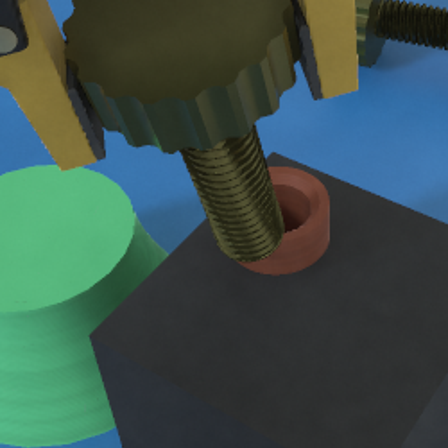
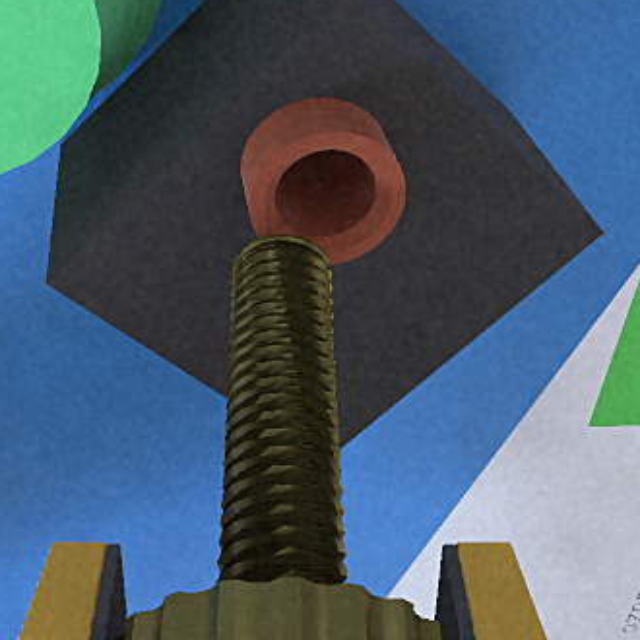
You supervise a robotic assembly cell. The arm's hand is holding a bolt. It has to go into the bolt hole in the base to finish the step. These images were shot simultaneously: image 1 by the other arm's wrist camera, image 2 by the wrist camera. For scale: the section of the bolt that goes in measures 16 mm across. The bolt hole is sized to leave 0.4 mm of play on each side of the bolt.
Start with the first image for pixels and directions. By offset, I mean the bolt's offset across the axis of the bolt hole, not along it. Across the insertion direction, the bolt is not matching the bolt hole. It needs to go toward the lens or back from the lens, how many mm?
Back from the lens, 11 mm.
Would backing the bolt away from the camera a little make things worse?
No
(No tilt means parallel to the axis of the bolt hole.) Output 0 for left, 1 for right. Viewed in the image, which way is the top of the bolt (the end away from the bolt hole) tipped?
0
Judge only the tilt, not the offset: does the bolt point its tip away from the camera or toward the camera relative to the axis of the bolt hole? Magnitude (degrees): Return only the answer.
Away, 12 degrees
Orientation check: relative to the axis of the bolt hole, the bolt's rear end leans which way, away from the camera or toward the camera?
Toward
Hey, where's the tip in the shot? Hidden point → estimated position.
[250, 233]
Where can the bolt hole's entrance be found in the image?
[275, 202]
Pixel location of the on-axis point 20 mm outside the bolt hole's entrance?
[271, 138]
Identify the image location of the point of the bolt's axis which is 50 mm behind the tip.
[202, 92]
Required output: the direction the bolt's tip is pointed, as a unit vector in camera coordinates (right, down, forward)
[0.13, 0.56, 0.82]
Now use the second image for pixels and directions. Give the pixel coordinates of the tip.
[281, 265]
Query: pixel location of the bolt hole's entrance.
[328, 201]
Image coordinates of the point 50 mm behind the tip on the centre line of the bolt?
[282, 588]
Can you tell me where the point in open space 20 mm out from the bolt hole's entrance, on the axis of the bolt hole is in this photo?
[356, 281]
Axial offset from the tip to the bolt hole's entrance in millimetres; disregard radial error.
2 mm
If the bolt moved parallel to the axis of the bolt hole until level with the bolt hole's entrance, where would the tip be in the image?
[280, 258]
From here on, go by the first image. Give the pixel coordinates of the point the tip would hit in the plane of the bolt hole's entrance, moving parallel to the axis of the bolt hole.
[251, 239]
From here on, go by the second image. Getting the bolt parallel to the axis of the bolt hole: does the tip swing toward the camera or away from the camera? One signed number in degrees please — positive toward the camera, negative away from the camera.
-8
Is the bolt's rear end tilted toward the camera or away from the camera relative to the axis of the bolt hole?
Away
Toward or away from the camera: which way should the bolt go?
Toward the camera
